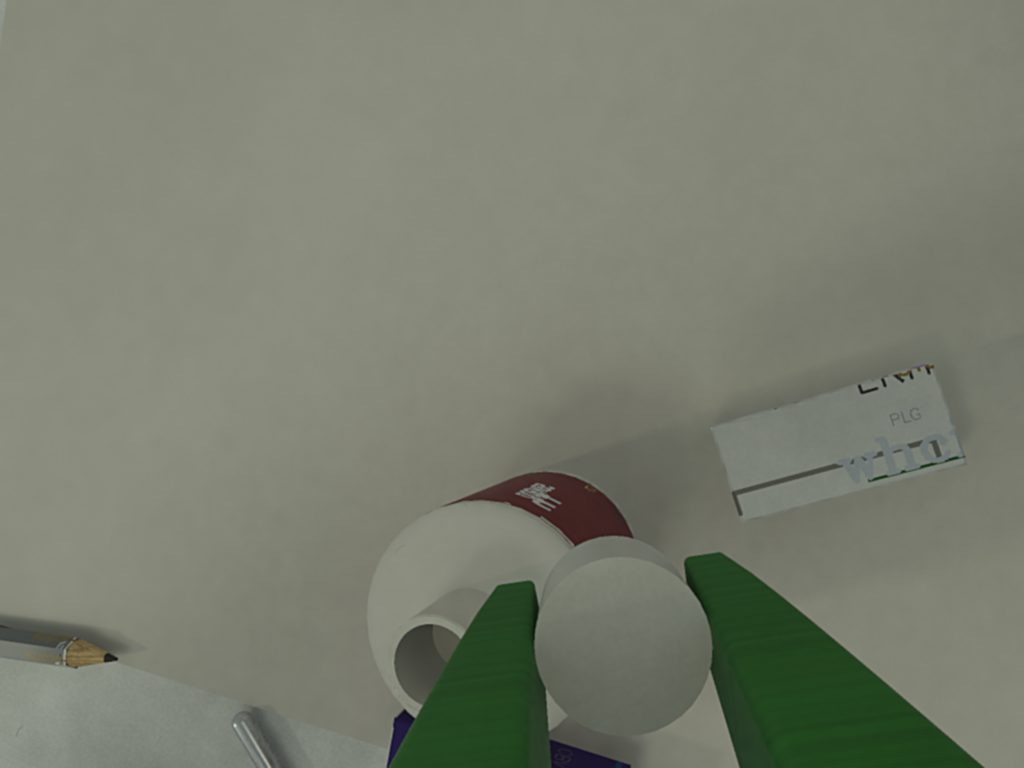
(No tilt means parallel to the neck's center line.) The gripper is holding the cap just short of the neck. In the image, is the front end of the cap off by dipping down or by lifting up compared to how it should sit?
down
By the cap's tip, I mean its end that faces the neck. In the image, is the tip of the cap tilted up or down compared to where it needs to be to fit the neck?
down
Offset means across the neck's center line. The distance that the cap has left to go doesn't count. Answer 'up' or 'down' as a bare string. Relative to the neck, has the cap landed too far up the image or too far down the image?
up
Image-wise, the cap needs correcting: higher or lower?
Lower
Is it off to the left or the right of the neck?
right
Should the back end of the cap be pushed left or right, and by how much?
Left, 12°
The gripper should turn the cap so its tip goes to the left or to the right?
So the tip goes to the right.
